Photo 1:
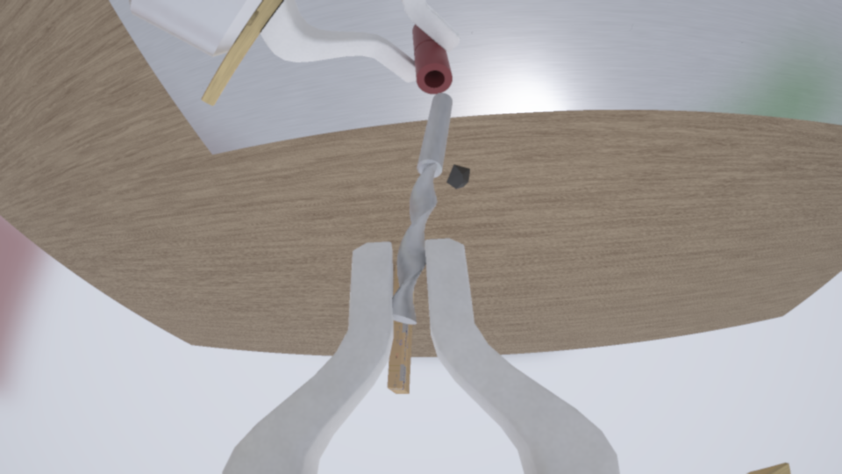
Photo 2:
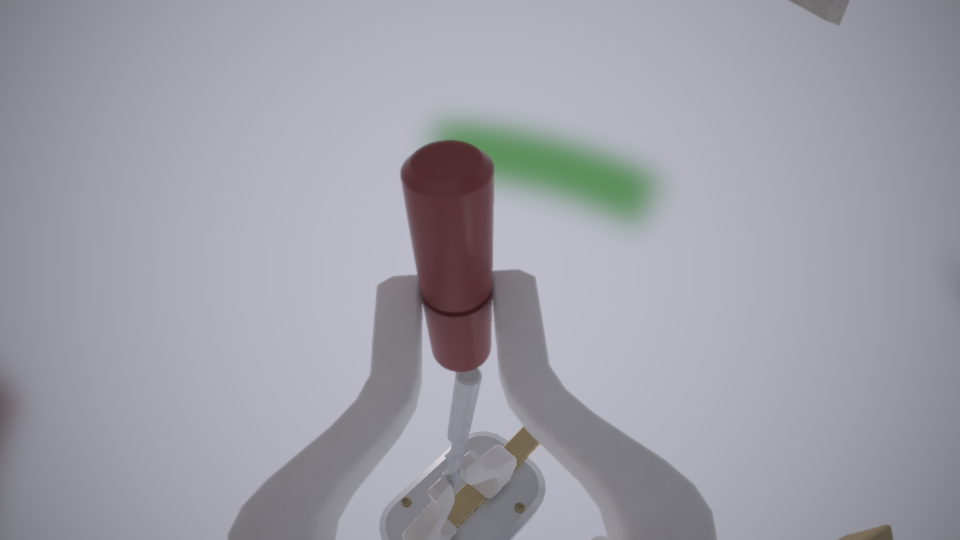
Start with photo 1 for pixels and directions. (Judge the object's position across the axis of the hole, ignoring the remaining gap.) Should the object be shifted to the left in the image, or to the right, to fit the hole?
It should be shifted to the left.
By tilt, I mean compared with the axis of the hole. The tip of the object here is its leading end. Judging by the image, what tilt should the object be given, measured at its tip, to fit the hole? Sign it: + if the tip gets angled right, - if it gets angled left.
-11°
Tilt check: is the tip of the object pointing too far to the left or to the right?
right
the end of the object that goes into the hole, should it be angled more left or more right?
left
